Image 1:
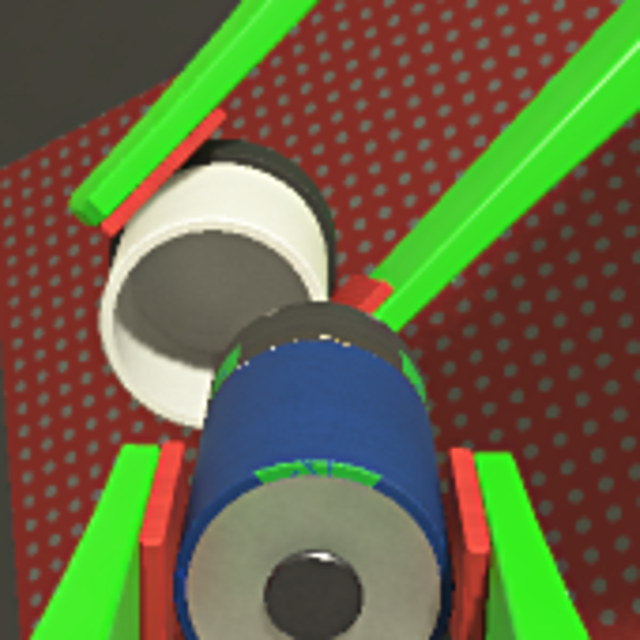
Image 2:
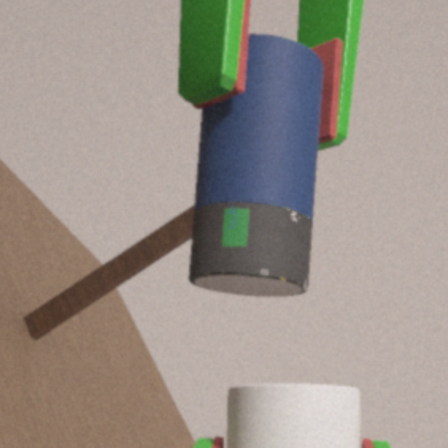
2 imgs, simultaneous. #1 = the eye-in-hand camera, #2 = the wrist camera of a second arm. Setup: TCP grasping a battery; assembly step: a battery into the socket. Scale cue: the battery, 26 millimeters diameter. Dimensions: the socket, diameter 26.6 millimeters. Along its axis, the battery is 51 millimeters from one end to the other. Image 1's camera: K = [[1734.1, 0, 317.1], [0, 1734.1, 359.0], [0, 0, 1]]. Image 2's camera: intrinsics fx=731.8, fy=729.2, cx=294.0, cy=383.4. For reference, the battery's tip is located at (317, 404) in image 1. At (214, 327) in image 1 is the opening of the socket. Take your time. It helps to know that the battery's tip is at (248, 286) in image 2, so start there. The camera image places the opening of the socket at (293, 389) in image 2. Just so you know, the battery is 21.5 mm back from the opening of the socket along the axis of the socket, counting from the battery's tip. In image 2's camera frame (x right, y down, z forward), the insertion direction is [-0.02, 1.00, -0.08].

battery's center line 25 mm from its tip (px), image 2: (256, 174)

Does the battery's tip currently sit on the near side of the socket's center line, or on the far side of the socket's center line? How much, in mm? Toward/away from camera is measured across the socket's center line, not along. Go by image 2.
8.5 mm to the near side

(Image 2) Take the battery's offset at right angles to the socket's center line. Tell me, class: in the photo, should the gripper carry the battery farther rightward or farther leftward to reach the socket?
It should carry it farther rightward.

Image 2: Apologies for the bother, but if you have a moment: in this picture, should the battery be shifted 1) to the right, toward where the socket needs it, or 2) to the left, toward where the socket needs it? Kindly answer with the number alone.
1
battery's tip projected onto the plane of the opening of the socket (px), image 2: (246, 385)
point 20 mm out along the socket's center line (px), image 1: (206, 387)
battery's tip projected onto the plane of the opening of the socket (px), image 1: (317, 337)

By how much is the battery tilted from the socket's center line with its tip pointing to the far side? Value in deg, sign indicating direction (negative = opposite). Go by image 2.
+2
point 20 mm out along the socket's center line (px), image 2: (295, 302)
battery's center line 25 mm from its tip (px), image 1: (316, 486)
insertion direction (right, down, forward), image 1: [0.00, -0.38, 0.92]
